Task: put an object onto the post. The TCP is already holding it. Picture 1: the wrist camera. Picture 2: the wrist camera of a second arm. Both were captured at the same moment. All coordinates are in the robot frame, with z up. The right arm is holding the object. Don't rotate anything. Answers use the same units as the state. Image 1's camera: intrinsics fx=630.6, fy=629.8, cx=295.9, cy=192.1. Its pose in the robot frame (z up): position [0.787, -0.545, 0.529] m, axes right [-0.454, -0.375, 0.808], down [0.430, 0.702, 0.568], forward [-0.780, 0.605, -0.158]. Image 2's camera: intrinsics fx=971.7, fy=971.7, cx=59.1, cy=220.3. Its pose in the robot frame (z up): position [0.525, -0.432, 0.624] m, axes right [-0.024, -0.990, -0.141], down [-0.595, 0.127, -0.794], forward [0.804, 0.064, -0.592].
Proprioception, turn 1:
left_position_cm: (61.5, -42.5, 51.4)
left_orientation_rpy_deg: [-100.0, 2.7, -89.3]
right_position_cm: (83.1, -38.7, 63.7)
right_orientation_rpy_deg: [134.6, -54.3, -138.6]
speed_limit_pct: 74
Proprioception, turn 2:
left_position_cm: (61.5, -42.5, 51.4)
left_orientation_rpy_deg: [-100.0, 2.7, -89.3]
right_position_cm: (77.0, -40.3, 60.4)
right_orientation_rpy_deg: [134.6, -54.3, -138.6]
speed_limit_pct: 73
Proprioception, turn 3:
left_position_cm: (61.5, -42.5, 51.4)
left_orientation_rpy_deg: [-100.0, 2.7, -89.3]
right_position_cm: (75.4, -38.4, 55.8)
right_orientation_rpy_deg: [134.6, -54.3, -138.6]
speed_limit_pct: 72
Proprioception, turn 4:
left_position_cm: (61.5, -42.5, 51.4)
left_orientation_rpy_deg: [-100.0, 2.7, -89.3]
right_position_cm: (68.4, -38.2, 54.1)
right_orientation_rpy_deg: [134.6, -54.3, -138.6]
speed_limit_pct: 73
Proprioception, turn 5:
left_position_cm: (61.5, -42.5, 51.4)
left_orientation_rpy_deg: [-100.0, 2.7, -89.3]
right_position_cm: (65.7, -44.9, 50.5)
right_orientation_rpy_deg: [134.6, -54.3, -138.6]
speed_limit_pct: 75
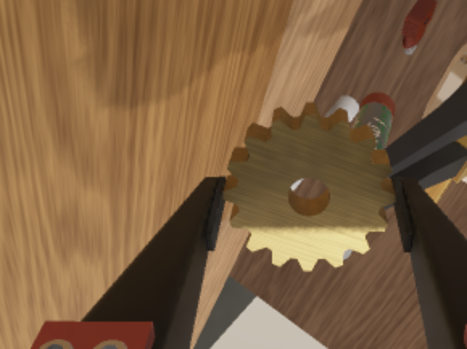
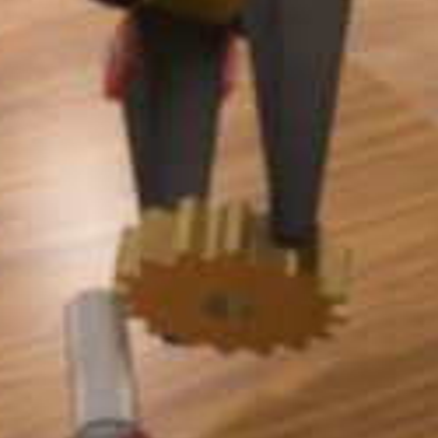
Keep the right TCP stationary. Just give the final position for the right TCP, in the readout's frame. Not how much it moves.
(65.7, -44.9, 50.5)
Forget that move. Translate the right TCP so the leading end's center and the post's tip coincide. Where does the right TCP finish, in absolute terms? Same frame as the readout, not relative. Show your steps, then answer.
Now at (65.7, -44.9, 50.5)
Move by (-1.0, 2.3, 1.5)
x: 65.7 - 1.0 = 64.7
y: -44.9 + 2.3 = -42.6
z: 50.5 + 1.5 = 52.0
=> (64.7, -42.6, 52.0)
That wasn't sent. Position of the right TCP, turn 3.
(75.4, -38.4, 55.8)
